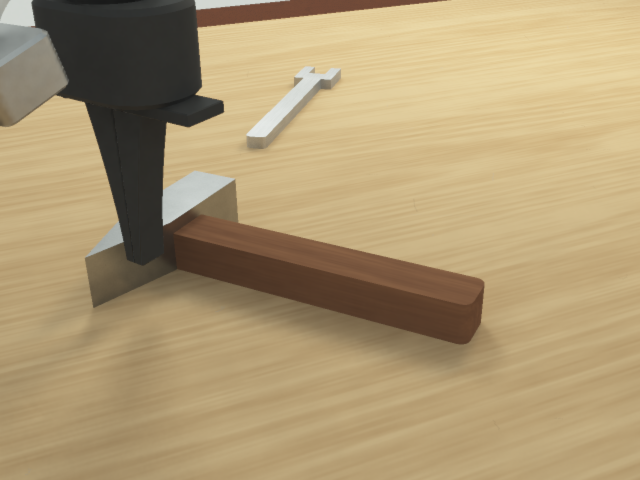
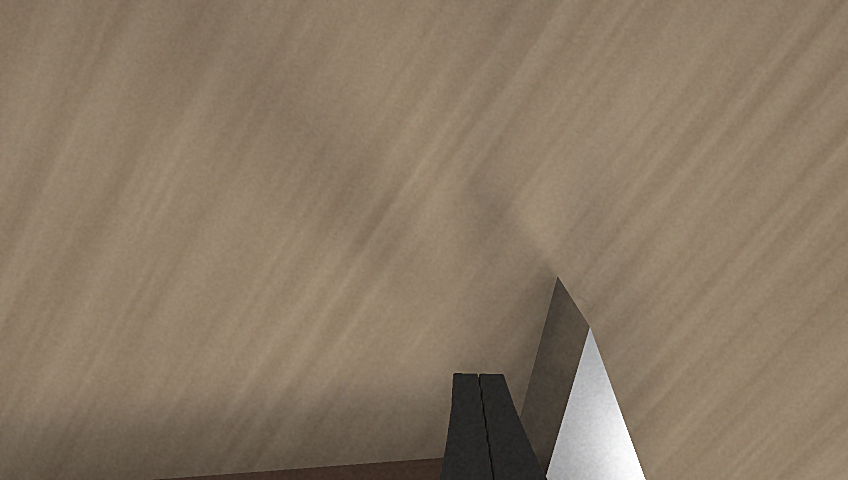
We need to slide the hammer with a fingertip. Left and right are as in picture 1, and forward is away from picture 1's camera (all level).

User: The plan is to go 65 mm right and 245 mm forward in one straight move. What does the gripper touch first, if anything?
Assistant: The hammer
